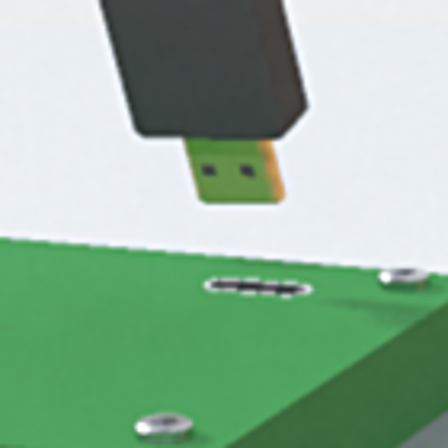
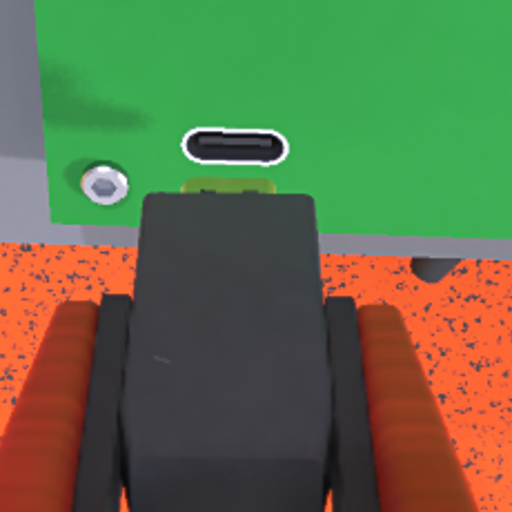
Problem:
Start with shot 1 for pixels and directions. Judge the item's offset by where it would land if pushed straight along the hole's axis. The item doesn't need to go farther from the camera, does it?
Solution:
Yes, it does.
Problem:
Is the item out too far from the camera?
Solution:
No
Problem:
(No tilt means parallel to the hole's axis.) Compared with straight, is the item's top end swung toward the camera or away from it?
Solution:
The top end is swung toward the camera.
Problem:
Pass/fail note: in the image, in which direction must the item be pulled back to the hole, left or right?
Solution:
Right
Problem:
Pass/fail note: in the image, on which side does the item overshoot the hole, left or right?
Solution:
Left
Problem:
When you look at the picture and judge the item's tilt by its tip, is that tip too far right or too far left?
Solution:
The tip is too far right.
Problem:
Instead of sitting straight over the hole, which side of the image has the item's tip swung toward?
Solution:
Right
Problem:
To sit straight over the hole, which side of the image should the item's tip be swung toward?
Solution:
Left
